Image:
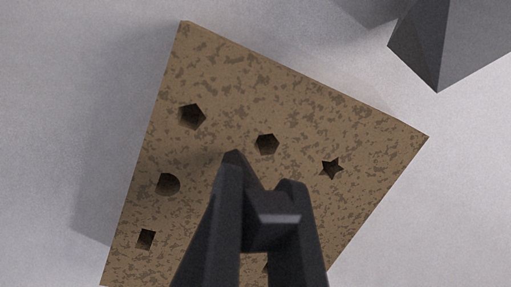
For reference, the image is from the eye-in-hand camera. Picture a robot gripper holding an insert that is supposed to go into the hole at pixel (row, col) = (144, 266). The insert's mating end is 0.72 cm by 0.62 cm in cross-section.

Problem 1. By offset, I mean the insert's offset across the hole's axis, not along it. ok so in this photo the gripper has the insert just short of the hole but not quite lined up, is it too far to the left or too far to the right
too far to the left

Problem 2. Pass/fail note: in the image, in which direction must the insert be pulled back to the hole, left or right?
Right

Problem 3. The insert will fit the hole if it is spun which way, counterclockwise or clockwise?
clockwise

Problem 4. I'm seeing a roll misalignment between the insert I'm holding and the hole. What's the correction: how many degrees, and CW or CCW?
5° CW

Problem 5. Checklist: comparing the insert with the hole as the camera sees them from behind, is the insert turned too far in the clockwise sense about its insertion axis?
No

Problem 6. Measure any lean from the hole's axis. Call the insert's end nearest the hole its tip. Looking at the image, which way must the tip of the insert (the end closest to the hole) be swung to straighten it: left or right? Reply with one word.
right

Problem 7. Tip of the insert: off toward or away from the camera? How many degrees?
Toward, 7°
